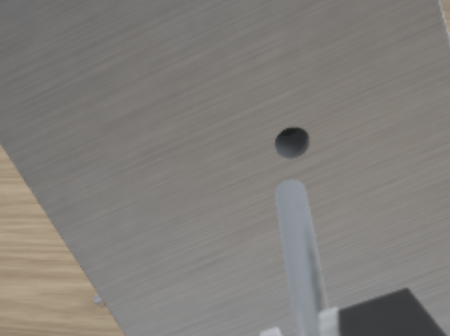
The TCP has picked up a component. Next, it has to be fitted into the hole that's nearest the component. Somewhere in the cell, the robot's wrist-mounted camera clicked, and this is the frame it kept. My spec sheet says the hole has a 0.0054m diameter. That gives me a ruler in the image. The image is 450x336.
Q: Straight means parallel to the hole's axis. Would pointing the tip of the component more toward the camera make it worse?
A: No

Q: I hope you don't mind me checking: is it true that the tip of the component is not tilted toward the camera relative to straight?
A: Yes

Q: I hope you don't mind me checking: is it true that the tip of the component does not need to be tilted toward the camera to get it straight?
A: No

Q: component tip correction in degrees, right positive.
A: -2.1

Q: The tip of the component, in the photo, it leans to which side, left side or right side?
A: right

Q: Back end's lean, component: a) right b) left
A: b

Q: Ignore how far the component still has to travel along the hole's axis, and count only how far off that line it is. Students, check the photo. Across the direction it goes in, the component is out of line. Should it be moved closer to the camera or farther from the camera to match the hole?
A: Farther

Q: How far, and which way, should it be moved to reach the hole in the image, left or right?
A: 2 mm right

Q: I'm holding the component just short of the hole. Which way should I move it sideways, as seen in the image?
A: Right.

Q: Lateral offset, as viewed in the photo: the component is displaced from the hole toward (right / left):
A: Left
